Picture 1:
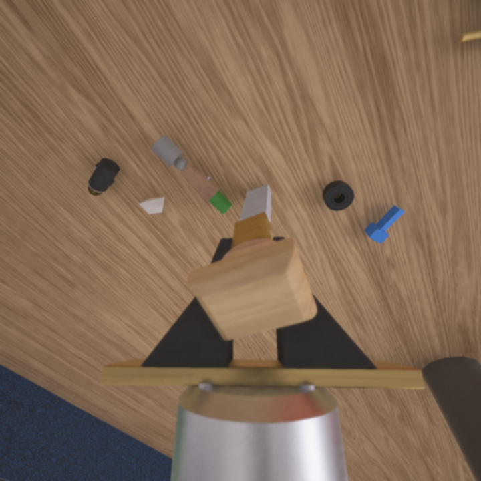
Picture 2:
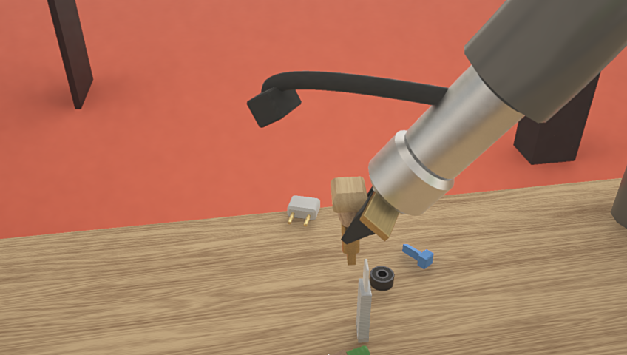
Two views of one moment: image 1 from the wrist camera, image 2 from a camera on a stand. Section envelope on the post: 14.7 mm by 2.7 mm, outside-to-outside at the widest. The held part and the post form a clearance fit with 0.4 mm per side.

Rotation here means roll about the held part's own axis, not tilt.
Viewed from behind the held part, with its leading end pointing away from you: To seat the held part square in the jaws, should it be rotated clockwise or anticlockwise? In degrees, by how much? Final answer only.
20.0° clockwise

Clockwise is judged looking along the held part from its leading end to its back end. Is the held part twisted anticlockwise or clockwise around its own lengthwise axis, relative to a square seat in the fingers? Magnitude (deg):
20.0° clockwise

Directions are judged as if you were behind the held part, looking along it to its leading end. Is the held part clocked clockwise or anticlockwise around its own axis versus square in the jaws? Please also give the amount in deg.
20.0° anticlockwise

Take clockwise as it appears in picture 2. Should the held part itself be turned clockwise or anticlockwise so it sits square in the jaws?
clockwise
